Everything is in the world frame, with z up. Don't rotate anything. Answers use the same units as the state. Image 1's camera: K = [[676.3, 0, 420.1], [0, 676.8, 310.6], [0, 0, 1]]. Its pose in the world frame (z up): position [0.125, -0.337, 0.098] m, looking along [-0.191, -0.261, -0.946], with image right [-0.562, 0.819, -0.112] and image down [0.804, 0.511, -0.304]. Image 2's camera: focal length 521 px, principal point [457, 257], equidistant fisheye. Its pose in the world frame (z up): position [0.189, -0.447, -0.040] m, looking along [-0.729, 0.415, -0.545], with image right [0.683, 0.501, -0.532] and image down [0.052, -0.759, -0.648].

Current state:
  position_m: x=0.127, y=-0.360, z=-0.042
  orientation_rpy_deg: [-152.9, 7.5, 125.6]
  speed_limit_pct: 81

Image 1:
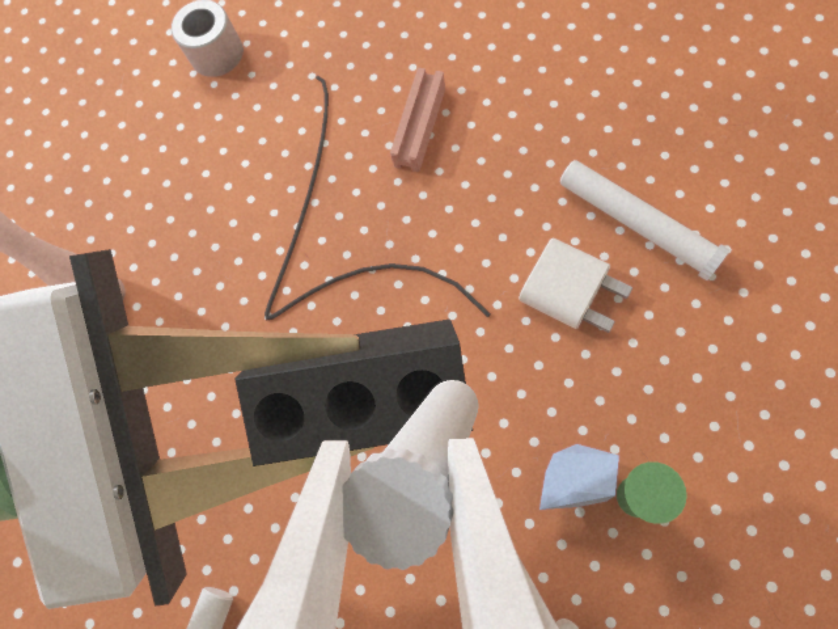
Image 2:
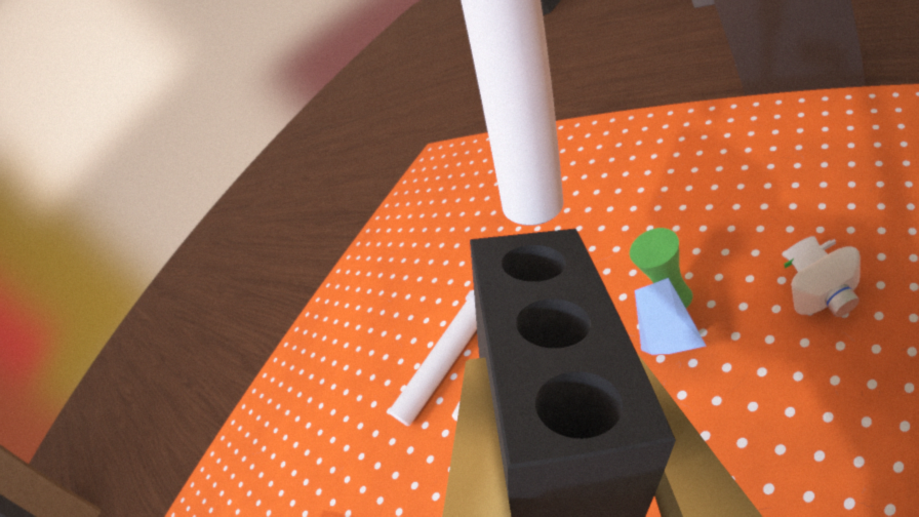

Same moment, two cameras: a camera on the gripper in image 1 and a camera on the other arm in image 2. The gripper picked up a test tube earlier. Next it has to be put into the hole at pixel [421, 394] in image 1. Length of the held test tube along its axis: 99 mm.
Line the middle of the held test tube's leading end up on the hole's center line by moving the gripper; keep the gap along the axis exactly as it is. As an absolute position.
x=0.132, y=-0.368, z=-0.041
